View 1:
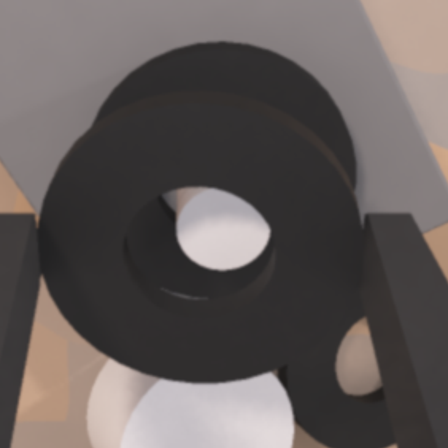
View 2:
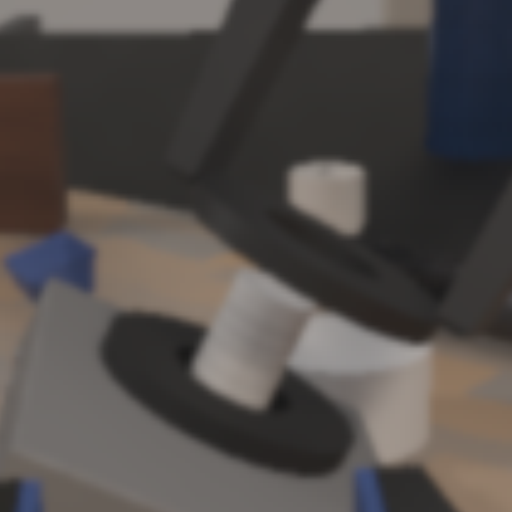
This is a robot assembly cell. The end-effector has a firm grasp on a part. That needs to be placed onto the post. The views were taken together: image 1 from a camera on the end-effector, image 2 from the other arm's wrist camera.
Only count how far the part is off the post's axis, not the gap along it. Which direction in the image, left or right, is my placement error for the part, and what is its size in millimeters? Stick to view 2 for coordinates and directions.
Right, 3.4 mm
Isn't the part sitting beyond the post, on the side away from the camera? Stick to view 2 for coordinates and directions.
No
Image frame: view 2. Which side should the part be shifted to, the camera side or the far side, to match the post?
The far side, 3.0 mm.
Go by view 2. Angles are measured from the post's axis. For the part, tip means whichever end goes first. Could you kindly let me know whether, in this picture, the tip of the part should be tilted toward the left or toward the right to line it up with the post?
The tip should be tilted toward the right.
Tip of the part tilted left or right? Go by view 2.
Left
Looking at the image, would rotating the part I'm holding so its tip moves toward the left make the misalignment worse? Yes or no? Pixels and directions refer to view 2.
Yes
